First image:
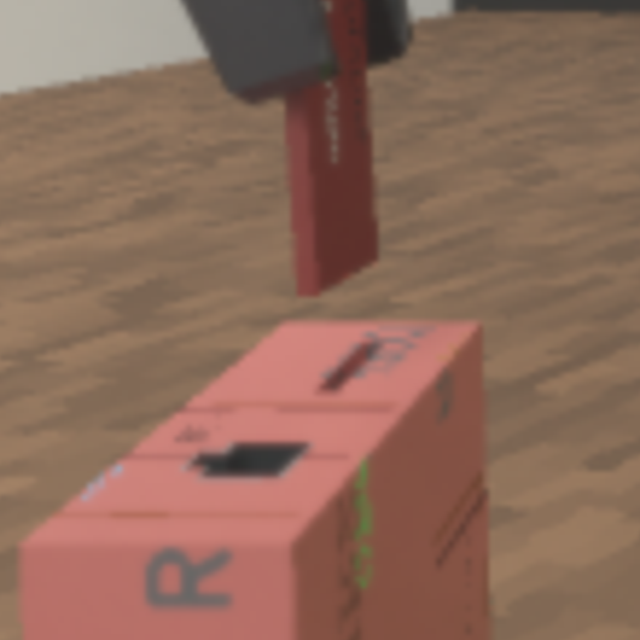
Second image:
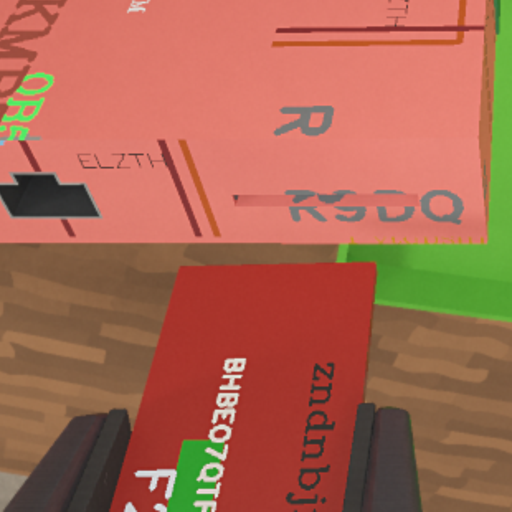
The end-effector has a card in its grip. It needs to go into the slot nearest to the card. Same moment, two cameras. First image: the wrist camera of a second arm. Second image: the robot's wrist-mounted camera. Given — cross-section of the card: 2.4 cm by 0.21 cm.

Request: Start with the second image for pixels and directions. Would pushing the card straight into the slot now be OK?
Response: No. Tilt the card's rear end 3° farther from the camera, pivoting on its leading end. Shift the card 4.0 mm right and 1.1 mm closer to the camera. Then slide it straight in.
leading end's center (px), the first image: [339, 278]
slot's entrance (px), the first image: [352, 365]
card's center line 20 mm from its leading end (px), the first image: [326, 81]
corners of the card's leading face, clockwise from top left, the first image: [296, 298], [360, 262], [379, 261], [317, 296]
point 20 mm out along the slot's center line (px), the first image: [346, 172]
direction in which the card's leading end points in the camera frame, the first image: [0.07, 1.00, 0.00]
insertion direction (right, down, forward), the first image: [0.02, 1.00, 0.05]
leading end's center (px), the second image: [279, 268]
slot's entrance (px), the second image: [325, 200]
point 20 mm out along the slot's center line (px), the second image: [296, 349]
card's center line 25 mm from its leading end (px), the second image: [238, 482]
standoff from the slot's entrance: 9.8 mm
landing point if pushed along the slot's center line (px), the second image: [294, 200]
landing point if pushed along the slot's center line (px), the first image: [342, 374]

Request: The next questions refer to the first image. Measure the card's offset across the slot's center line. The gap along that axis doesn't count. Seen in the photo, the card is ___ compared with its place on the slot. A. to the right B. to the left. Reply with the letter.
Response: B
